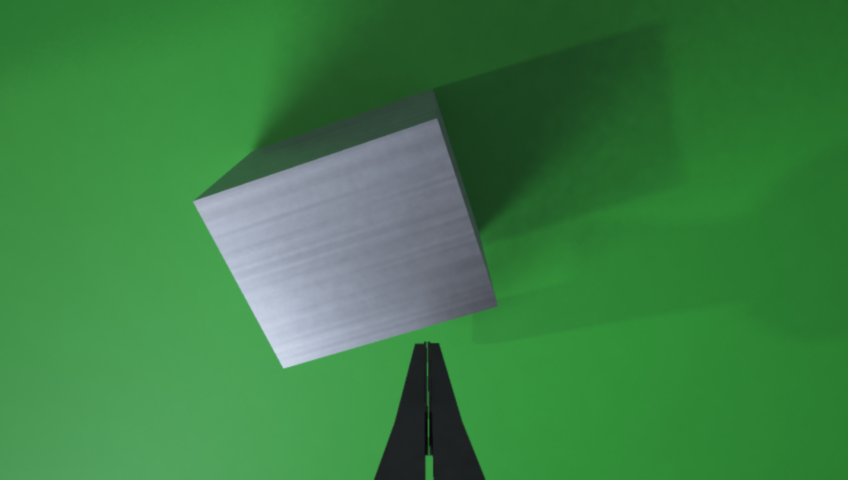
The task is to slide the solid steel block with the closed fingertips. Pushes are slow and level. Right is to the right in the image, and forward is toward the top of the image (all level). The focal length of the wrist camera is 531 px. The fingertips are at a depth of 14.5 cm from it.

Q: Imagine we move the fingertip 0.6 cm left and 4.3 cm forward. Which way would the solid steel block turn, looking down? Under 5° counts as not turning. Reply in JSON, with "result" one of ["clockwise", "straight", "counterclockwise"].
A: {"result": "counterclockwise"}
